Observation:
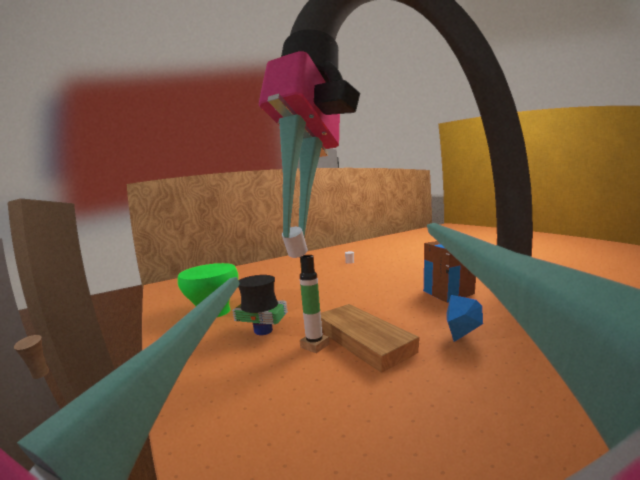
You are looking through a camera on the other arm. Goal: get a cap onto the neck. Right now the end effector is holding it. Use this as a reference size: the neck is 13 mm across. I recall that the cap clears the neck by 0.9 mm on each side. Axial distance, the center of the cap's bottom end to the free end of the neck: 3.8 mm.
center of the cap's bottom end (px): x=297, y=252

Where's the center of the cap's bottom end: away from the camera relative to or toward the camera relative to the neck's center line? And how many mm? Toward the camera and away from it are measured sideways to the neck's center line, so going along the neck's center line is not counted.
Unclear from this view: somewhere between 1.0 mm away and 19.0 mm away. A closer look or another angle would help.
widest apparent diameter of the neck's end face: 14 px
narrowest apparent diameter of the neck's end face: 3 px

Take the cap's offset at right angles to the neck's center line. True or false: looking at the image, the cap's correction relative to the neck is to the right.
True

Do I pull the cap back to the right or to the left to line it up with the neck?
right
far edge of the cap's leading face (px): x=296, y=246
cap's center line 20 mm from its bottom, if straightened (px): x=295, y=230

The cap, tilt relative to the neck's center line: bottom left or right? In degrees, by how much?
right, 10°

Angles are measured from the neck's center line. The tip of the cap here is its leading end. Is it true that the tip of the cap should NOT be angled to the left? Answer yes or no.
no
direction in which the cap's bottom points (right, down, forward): [0.21, 0.81, 0.56]
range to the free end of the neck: 26.6 cm

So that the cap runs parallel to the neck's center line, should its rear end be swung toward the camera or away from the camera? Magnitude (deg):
away, 22°

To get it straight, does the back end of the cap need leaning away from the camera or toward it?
Away from the camera
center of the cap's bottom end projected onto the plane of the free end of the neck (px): x=298, y=256
